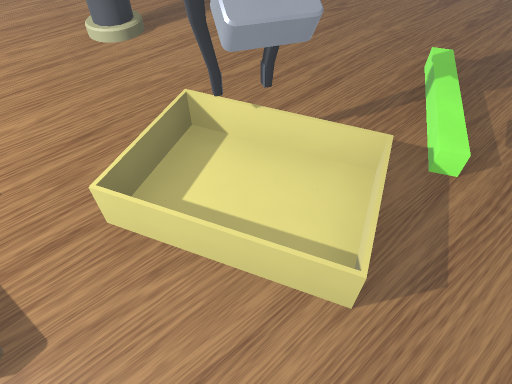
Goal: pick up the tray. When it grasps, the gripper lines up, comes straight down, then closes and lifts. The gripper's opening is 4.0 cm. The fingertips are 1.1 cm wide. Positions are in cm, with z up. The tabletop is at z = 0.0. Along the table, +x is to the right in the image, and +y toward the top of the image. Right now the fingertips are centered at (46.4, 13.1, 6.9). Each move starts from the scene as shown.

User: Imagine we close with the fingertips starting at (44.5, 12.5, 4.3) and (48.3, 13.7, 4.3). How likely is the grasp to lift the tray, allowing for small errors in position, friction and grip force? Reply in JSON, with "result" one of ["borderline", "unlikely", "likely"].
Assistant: {"result": "unlikely"}

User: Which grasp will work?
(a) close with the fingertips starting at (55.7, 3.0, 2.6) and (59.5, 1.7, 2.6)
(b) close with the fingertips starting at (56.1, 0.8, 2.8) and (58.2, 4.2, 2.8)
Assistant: (a)

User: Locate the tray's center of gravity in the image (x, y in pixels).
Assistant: (252, 184)

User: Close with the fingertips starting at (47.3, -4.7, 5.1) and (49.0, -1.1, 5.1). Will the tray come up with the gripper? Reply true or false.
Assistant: false
